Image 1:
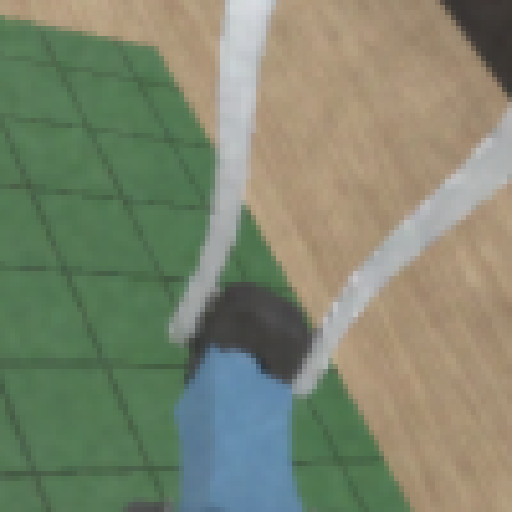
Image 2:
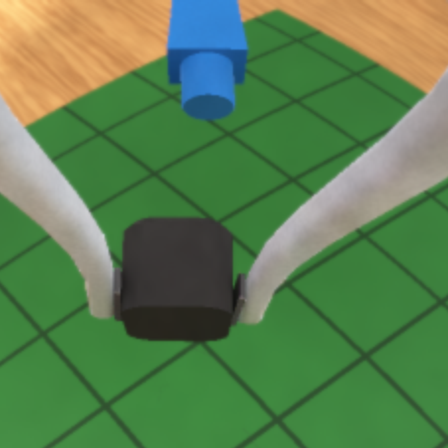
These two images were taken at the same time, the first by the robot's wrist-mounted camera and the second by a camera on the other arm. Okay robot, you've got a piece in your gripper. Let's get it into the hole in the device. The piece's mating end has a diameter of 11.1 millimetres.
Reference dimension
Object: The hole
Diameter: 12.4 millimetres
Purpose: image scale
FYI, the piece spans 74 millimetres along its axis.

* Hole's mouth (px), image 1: (241, 378)
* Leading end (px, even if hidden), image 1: (233, 378)
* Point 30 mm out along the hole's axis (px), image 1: (240, 431)
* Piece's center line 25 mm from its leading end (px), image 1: (234, 429)
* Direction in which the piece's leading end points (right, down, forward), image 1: [0.01, -0.44, 0.90]
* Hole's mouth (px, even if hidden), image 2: (177, 243)
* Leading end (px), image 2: (208, 107)
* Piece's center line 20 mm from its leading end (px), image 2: (205, 36)
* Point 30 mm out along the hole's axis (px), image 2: (179, 123)
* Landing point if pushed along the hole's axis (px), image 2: (208, 228)
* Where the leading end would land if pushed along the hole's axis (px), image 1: (234, 332)
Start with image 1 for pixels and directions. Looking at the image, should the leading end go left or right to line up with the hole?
Right
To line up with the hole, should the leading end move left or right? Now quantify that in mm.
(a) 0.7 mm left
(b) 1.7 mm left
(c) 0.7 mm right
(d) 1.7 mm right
d
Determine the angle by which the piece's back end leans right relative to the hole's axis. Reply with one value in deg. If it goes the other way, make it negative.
1
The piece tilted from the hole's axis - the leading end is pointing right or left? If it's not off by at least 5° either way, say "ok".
ok
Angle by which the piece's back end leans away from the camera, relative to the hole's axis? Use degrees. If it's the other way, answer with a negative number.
0
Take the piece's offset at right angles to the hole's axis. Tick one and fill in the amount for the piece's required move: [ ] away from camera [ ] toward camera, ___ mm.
Away from camera, 10.3 mm
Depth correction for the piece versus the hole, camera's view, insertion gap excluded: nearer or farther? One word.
farther
